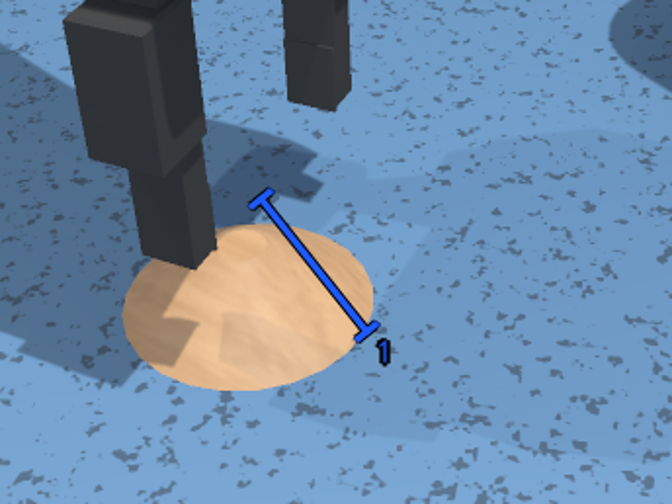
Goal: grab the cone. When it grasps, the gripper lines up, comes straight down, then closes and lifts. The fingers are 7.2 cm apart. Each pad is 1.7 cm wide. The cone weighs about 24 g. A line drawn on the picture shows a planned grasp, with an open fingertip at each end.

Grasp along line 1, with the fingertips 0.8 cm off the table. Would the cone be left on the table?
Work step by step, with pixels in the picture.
Open fingertips: [260, 198] and [366, 331]
Way in: clear.
The fingers overlap it by 1.0 cm from their tips.
They meet a corner or a slope.
That's too steep for friction to hold.
Answer: Yes
